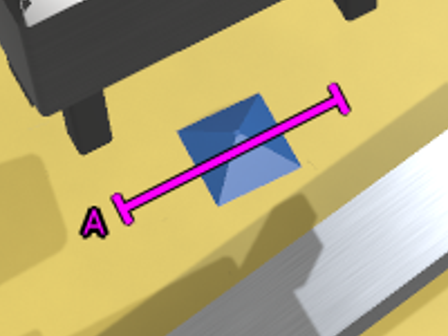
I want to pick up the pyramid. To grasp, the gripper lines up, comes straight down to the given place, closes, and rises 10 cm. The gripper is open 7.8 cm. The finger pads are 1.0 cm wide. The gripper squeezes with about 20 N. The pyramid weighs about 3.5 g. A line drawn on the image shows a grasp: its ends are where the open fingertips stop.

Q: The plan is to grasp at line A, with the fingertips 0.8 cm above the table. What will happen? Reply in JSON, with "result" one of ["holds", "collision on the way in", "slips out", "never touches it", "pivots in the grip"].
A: {"result": "slips out"}
